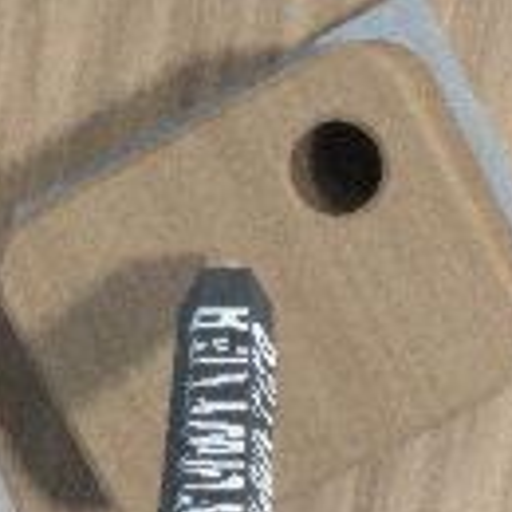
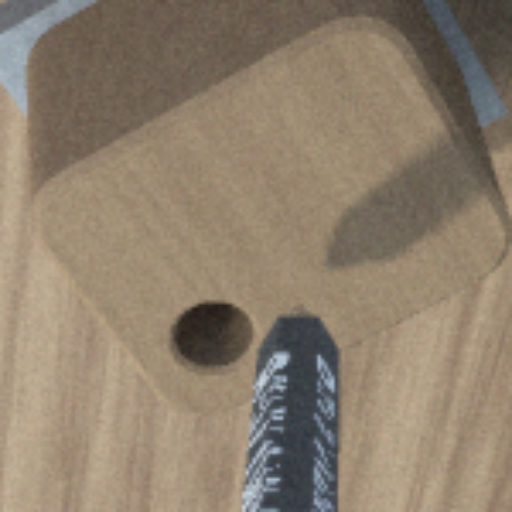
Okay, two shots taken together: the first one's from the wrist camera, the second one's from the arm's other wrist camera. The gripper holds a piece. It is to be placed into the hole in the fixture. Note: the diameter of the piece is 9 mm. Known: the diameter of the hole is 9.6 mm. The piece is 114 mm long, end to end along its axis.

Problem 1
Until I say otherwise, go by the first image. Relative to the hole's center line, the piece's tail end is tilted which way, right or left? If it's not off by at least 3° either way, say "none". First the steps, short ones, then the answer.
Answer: Leading end at (229, 259)
50 mm back along its center line: (217, 466)
If it were straight, that would be at (140, 318)
The difference has a component of 71.5 px right
At about 12.12 px/mm, that's 71.5 / 12.12 = 5.9 mm
Its tail end leans asin(5.9 / 50) = 7° that way, so its leading end points left
Final answer: right

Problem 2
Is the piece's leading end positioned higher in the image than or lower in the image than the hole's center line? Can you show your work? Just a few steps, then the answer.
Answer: Leading end at (229, 259), hole at (334, 168)
Gap along the axis ≈ 7.6 mm
Pushed straight in, it lands at (239, 252)
Its miss has a component of 84.8 px down in the image
Scale that way ≈ 9.9 px/mm
Offset = 84.8 / 9.9 = 8.6 mm
Final answer: lower

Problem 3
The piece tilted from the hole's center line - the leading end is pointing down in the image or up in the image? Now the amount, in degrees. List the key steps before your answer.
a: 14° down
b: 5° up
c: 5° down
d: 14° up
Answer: Leading end at (229, 259)
50 mm back along its center line: (217, 466)
If it were straight, that would be at (140, 318)
The difference has a component of 150.3 px down in the image
At about 12.18 px/mm, that's 150.3 / 12.18 = 12.3 mm
Its tail end leans asin(12.3 / 50) = 14° that way, so its leading end points up in the image
Final answer: d
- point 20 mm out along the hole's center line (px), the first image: (313, 181)
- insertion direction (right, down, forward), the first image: [0.12, -0.23, 0.96]
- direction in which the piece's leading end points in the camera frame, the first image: [0.00, -0.47, 0.88]
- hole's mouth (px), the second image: (214, 338)
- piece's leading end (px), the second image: (301, 309)
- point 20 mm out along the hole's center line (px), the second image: (228, 439)
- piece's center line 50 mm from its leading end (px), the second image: (291, 491)
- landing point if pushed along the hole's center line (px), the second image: (294, 272)
